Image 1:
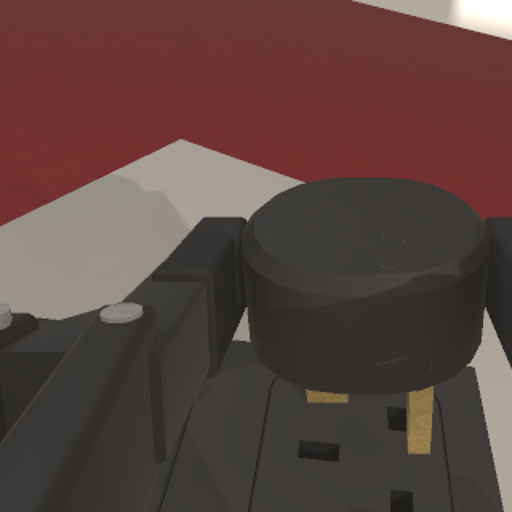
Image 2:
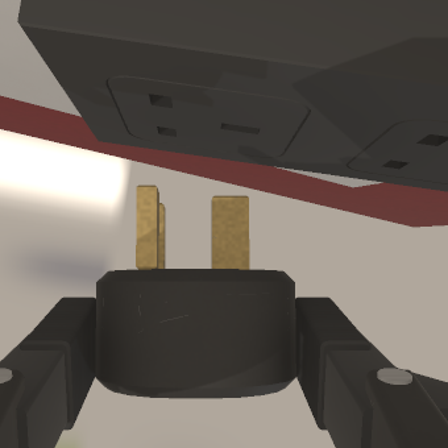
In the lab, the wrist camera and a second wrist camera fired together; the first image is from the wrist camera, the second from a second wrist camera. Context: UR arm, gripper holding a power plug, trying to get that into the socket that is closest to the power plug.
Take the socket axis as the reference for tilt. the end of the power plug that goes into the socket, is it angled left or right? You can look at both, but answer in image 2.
left
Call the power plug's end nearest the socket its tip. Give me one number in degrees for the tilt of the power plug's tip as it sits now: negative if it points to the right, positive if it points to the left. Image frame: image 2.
+8.3°
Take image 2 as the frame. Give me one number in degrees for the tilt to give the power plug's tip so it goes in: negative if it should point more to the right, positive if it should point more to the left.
-8.3°
